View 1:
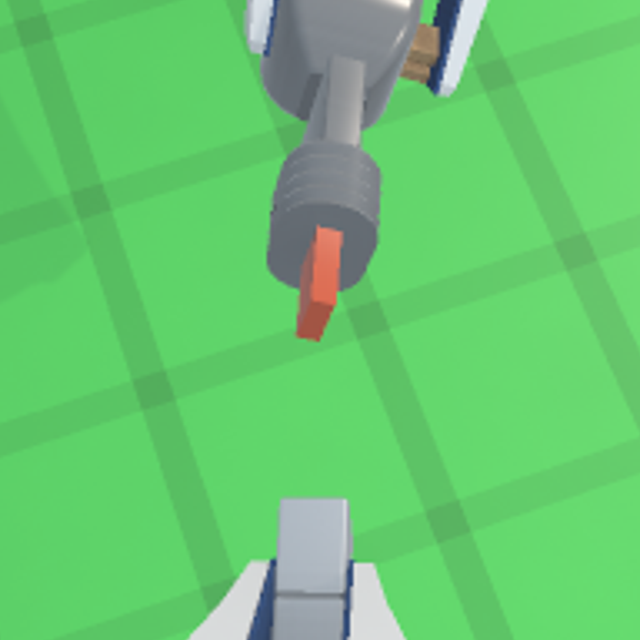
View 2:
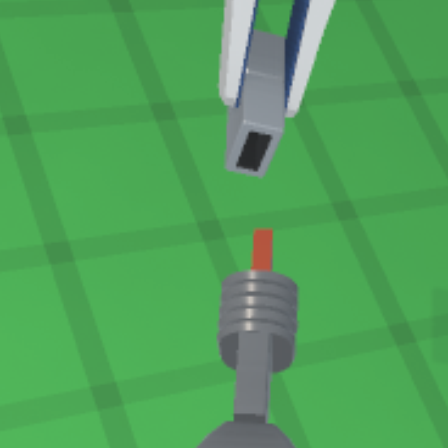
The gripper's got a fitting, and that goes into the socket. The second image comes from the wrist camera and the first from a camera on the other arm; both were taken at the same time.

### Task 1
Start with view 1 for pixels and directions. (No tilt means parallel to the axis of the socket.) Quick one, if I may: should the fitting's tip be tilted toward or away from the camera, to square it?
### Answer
Away

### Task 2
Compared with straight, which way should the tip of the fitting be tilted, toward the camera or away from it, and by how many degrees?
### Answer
Away from the camera, 3.7°

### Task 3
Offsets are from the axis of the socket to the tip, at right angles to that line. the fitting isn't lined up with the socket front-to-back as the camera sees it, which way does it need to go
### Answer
back, away from the camera

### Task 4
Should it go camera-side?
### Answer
No.

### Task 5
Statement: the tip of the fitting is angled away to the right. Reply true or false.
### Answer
false

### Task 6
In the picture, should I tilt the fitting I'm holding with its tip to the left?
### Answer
No

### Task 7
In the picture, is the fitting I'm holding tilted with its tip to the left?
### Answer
Yes

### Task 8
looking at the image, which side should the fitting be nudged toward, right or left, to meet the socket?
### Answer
right

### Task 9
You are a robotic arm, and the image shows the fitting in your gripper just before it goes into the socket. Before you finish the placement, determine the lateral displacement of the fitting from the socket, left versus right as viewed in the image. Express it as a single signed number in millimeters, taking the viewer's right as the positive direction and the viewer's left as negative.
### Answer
-1.7 mm
